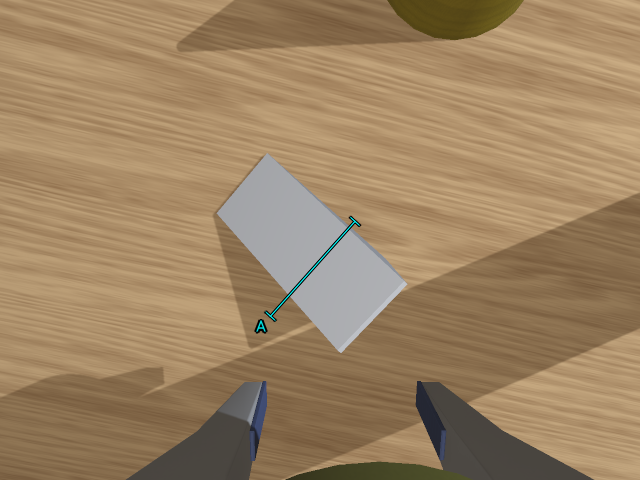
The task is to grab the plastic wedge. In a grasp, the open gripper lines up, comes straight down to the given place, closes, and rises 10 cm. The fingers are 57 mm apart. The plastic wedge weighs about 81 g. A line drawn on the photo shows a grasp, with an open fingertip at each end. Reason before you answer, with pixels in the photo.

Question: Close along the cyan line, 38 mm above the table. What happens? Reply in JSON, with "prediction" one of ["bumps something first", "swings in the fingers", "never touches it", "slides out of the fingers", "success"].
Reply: Open fingertips: [270, 316] and [354, 221]
Way in: clear.
Between the pads: nothing. They close 4 mm short of it.
Answer: {"prediction": "never touches it"}
